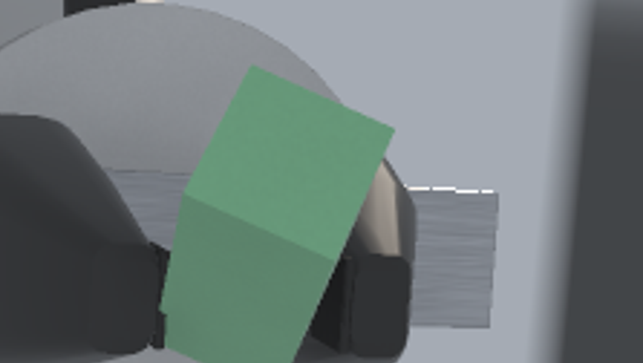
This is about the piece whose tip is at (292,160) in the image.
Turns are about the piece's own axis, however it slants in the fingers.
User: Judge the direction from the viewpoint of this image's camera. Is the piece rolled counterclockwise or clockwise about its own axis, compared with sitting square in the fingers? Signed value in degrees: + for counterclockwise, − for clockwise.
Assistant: -26.1

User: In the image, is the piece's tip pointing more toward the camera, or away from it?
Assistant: toward

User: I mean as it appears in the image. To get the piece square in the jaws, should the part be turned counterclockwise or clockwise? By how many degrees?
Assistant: counterclockwise, 26.1°

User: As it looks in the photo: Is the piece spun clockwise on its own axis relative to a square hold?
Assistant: yes
